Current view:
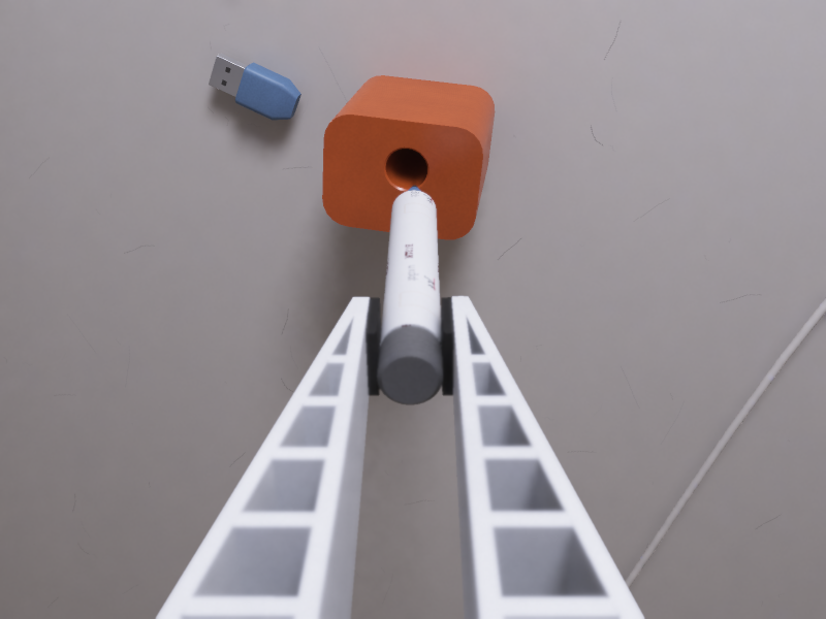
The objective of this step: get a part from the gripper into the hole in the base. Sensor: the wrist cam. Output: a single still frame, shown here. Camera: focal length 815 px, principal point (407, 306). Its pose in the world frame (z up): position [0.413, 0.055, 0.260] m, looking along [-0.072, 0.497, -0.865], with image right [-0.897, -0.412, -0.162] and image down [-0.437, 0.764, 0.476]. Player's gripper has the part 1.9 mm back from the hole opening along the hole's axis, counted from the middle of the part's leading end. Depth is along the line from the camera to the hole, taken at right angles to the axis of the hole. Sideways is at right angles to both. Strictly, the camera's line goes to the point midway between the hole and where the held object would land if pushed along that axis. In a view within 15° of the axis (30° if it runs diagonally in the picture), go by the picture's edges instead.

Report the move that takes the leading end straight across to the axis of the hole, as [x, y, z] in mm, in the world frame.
[4.8, -3.3, 0.0]
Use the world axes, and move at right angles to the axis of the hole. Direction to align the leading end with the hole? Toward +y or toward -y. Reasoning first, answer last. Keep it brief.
Move to the right ≈ -4.7 mm, along [-1.00, -0.02, 0.00]
Move further from the camera ≈ -3.4 mm, along [-0.02, 1.00, 0.00]
y: -4.7 × -0.02 + -3.4 × 1.0 = -3.3 mm
Answer: -y
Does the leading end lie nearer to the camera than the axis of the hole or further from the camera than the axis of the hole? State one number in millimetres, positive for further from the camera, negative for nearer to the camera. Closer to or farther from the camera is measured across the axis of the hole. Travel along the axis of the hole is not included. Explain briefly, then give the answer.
Leading end at (414, 186), hole at (406, 169)
Gap along the axis ≈ 1.9 mm
Pushed straight in, it lands at (415, 184)
Its miss has a component of 9.9 px further from the camera
Scale that way ≈ 2.9 px/mm
Offset = 9.9 / 2.9 = 3.4 mm
Answer: 3.4
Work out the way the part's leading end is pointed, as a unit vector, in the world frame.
[0.13, 0.07, -0.99]
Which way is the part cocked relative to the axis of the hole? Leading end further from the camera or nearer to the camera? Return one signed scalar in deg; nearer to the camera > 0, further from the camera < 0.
-4
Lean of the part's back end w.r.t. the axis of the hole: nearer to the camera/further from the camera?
nearer
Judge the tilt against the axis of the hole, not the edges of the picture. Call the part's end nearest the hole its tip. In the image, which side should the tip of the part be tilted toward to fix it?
Right
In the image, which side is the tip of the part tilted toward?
Left
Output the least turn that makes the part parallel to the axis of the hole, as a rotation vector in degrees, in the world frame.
[-4, 7, 0]
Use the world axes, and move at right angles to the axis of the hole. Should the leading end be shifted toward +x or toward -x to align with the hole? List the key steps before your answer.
Move to the right ≈ -4.7 mm, along [-1.00, -0.02, 0.00]
Move further from the camera ≈ -3.4 mm, along [-0.02, 1.00, 0.00]
x: -4.7 × -1.0 + -3.4 × -0.02 = 4.8 mm
Answer: +x
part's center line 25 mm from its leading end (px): (413, 215)
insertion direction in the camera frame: [0.16, -0.48, 0.86]
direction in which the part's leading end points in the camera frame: [0.02, -0.47, 0.88]
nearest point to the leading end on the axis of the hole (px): (405, 171)
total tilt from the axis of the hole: 8°
